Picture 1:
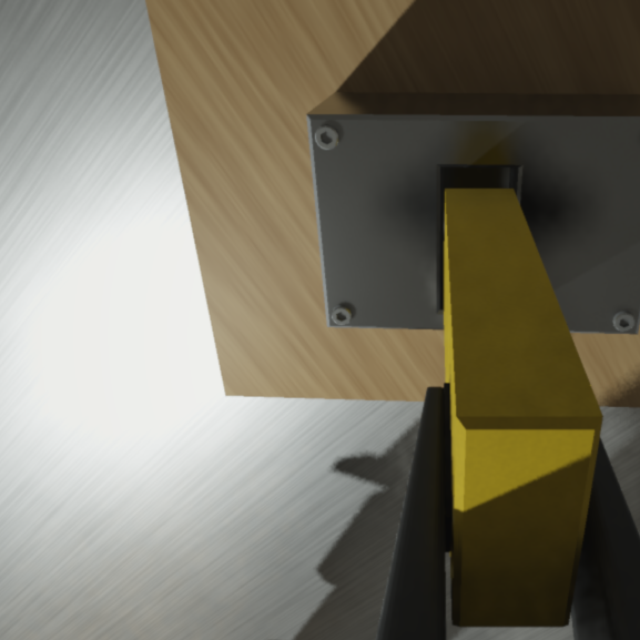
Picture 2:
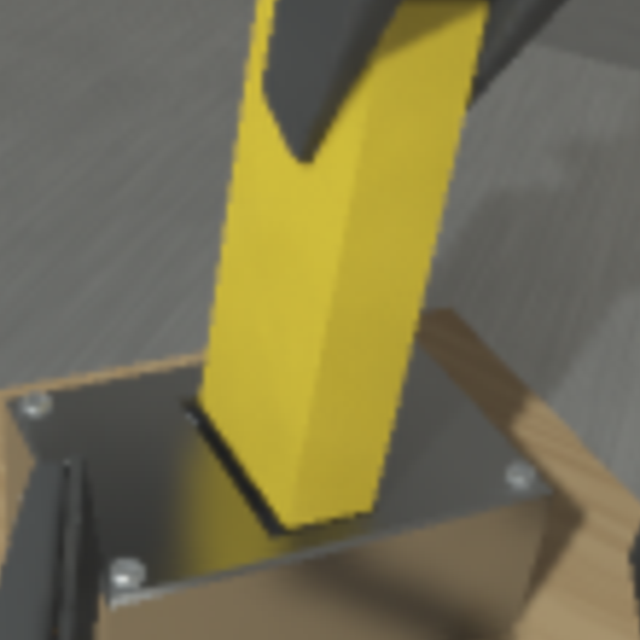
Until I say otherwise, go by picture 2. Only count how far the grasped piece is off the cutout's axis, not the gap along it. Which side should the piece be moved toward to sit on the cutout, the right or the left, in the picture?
left
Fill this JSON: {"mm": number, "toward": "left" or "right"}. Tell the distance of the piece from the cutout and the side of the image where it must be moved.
{"mm": 1.7, "toward": "left"}
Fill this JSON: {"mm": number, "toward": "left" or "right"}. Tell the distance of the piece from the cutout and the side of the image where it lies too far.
{"mm": 1.7, "toward": "right"}
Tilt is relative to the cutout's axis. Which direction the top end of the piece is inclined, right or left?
It is inclined to the right.
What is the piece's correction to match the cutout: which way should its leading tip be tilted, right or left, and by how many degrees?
Right, 2 degrees
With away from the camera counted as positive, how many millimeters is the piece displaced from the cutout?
-3.0 mm
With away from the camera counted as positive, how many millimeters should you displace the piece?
3.0 mm
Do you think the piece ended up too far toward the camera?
Yes
